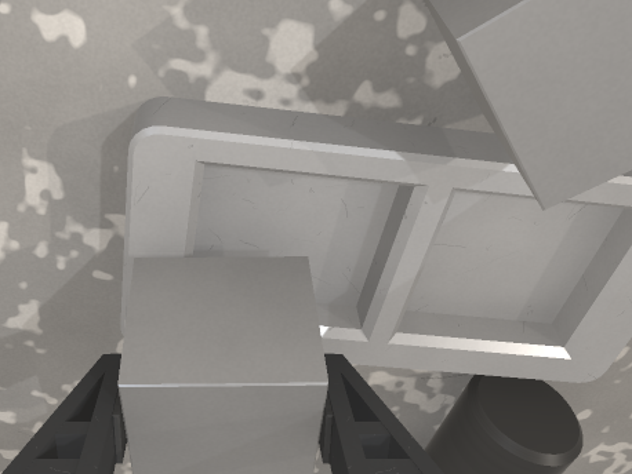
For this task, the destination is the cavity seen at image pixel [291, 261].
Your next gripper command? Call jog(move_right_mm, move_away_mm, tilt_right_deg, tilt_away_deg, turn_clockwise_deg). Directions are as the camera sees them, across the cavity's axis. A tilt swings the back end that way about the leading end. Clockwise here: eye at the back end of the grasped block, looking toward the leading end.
jog(16.5, -14.0, -1, -2, 7)

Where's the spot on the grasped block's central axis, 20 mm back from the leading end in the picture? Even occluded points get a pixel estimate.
(222, 386)

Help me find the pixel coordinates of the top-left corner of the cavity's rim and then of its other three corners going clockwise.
(204, 170), (416, 192), (362, 335), (184, 320)

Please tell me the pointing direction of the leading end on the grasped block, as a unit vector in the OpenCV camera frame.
[-0.01, -0.64, 0.77]

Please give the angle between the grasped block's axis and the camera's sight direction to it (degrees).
48 degrees

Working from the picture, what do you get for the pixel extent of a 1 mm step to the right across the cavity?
4.5

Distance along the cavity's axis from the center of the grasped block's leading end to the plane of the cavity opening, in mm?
1.7 mm

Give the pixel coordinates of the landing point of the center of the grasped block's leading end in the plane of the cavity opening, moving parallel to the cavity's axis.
(221, 309)

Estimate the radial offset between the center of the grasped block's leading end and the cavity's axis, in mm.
21.7 mm
